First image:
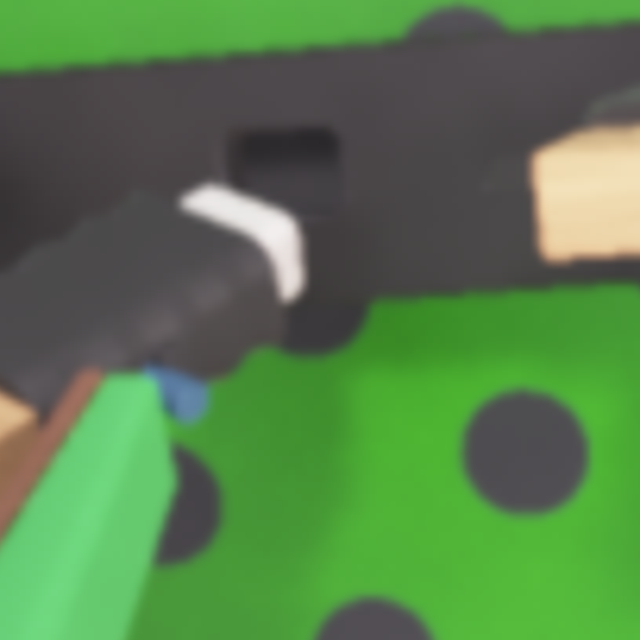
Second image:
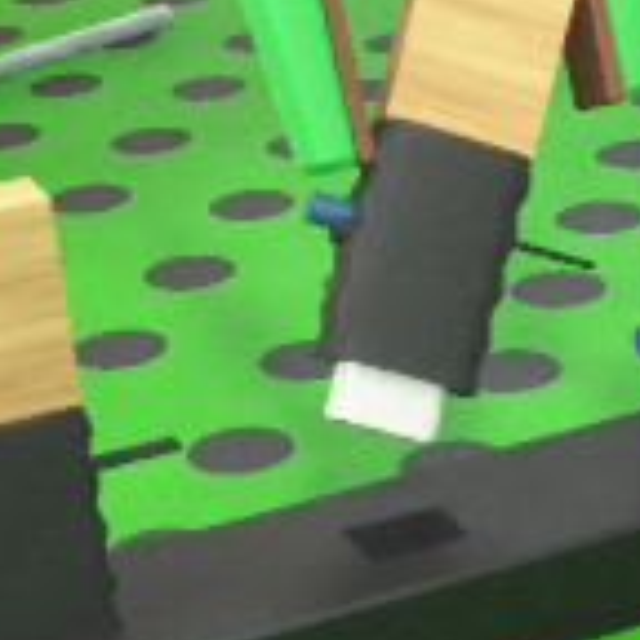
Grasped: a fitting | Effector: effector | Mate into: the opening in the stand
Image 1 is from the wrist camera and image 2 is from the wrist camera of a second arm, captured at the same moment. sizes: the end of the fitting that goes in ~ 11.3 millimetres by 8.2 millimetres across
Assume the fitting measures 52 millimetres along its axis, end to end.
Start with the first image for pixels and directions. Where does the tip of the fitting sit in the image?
[254, 238]

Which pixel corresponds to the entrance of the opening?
[281, 174]

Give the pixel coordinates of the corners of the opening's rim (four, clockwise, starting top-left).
[217, 134], [334, 125], [344, 213], [228, 222]

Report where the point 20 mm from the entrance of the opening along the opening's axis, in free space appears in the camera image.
[204, 198]

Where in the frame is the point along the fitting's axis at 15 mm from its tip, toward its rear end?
[128, 316]

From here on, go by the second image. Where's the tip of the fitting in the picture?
[378, 430]

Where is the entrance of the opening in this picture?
[405, 531]

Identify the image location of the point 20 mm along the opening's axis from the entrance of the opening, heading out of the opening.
[392, 360]

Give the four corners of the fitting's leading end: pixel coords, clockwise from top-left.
[324, 418], [337, 418], [433, 443], [417, 442]

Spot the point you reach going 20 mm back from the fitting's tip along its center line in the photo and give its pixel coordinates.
[424, 247]

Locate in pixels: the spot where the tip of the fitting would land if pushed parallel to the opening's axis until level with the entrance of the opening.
[384, 513]

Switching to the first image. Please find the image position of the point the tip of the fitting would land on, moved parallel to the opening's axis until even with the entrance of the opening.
[289, 224]

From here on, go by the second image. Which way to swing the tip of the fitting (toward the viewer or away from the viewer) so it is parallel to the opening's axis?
Away

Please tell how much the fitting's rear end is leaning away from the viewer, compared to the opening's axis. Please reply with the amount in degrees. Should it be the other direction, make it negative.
28

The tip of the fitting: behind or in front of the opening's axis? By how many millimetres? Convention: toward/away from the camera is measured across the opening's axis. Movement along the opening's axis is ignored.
4.4 mm behind

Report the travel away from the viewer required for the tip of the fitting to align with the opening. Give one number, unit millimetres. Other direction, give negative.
-4.4

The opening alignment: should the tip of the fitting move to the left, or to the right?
Right

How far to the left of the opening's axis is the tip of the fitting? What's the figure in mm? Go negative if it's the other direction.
2.1

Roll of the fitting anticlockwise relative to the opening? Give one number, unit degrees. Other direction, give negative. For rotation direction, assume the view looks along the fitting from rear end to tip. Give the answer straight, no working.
-15

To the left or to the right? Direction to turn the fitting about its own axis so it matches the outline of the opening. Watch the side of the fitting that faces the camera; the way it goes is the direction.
Right

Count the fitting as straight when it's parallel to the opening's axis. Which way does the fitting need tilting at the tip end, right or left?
Right

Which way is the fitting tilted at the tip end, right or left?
Left

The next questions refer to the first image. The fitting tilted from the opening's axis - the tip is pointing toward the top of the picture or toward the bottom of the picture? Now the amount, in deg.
9° up

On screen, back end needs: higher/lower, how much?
Higher, 9°

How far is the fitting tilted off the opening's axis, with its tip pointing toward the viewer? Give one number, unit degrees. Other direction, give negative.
32
